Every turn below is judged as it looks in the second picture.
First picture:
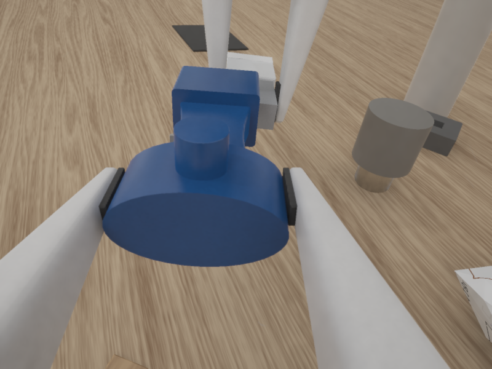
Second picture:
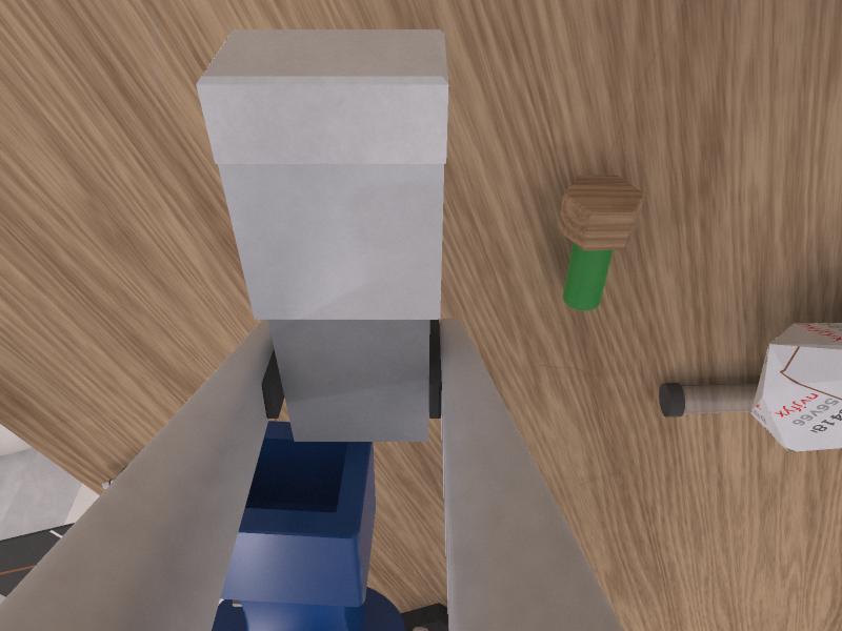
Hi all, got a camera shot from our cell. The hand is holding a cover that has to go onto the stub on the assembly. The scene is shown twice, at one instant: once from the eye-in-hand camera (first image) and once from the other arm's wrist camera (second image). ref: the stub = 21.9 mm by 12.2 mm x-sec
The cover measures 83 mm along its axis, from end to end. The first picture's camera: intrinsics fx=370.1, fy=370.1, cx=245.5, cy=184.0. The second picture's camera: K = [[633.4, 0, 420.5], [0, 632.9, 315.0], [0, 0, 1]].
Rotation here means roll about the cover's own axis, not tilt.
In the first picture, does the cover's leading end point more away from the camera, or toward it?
away
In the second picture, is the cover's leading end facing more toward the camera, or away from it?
toward
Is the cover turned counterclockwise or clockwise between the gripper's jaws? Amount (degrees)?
counterclockwise, 4 degrees
